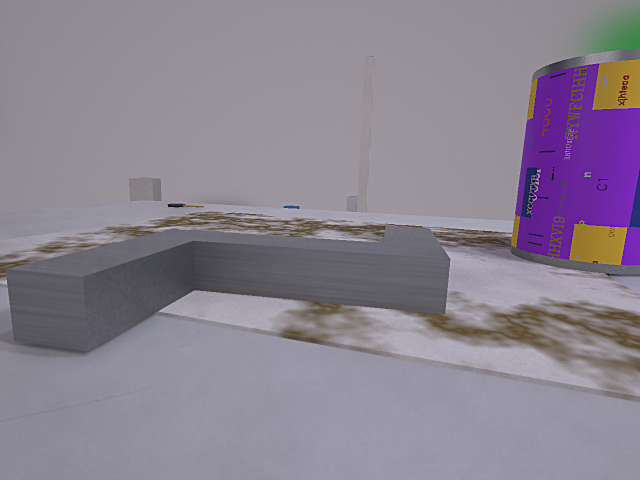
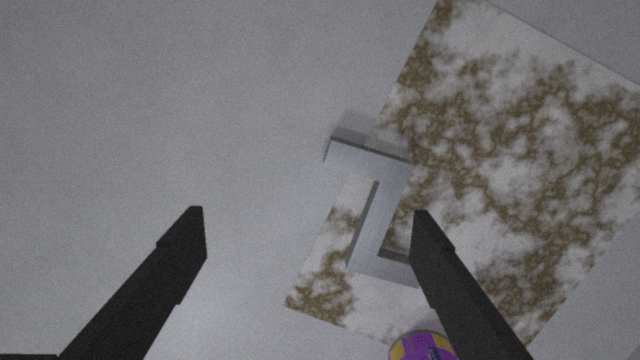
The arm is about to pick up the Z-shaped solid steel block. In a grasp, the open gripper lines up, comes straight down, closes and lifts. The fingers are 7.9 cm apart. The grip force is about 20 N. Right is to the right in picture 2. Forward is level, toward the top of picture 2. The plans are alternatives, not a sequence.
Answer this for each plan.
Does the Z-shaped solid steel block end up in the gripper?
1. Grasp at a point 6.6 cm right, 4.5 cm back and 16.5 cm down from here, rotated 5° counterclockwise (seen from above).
No
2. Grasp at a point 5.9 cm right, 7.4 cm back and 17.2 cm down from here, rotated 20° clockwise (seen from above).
Yes
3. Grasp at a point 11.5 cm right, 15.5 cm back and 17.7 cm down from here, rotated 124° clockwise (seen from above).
No
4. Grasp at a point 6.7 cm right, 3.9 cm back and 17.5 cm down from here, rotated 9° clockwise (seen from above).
No
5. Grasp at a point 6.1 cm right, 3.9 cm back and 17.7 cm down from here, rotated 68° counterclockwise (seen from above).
No
